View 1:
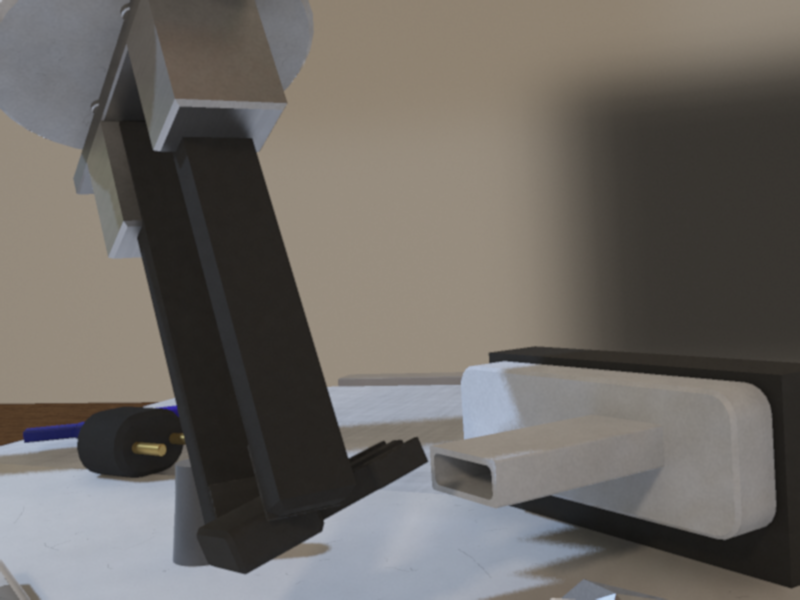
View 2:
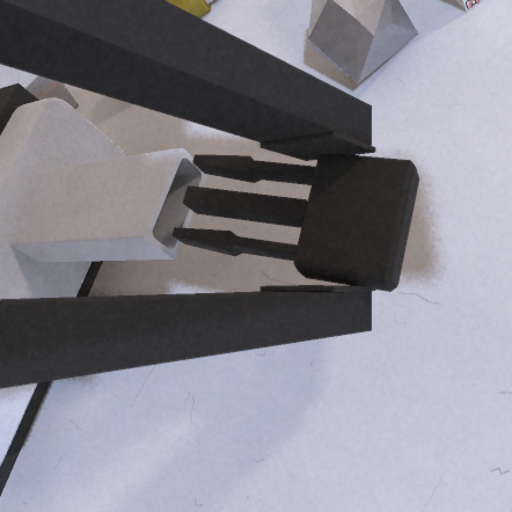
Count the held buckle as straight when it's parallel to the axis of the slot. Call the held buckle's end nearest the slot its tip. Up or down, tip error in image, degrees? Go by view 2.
Up 11°
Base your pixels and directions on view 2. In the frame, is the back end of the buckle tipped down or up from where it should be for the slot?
down
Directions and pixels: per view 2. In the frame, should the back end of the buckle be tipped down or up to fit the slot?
up
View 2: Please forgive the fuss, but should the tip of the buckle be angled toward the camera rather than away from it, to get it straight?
No
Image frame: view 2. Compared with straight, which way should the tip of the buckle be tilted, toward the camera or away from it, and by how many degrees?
Away from the camera, 12°
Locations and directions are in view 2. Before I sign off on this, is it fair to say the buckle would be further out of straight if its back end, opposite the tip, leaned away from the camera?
Yes
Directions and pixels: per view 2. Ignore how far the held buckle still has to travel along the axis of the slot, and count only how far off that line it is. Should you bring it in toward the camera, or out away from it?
Out away from it
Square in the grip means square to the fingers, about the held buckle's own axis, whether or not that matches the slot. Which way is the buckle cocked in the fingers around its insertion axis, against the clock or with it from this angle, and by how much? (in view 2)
With the clock, 15°
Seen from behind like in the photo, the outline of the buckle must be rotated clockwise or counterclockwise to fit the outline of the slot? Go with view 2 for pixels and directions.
clockwise
